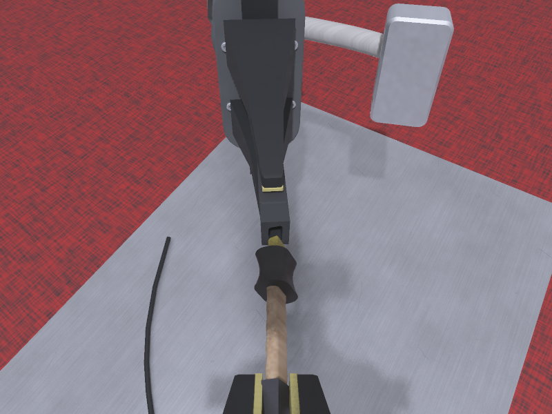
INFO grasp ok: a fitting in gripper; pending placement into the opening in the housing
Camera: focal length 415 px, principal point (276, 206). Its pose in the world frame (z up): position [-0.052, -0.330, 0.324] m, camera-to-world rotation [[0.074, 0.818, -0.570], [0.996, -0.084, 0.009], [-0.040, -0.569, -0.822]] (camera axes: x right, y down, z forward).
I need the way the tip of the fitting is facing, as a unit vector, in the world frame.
[-1.00, 0.07, -0.06]

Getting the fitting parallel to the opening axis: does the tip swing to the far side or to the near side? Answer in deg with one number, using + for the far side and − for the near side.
2

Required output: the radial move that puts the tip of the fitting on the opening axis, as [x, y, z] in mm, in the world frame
[0.2, -0.1, -1.7]

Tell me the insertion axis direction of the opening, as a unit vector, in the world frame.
[-1.00, 0.00, -0.09]

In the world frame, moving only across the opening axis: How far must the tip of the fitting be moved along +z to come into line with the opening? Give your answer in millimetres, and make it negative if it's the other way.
-1.7

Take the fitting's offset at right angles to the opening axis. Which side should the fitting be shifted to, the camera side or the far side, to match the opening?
The far side, 1.7 mm.

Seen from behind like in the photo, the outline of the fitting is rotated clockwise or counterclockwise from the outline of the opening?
counterclockwise

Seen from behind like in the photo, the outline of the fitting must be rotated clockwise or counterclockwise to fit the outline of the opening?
clockwise

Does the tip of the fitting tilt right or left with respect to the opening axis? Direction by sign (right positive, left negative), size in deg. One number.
4

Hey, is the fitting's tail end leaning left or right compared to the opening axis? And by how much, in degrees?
4 degrees left
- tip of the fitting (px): (276, 241)
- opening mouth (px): (275, 233)
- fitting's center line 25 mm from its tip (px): (276, 311)
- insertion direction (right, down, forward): [-0.07, -0.76, 0.64]
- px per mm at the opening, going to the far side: 1.7
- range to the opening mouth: 14.4 cm
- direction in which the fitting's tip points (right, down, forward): [0.00, -0.78, 0.62]
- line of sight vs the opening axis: 54 degrees
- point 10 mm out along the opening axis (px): (277, 257)
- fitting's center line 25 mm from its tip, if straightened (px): (282, 309)
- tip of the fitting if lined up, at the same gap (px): (276, 244)
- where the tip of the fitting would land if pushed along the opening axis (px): (275, 230)
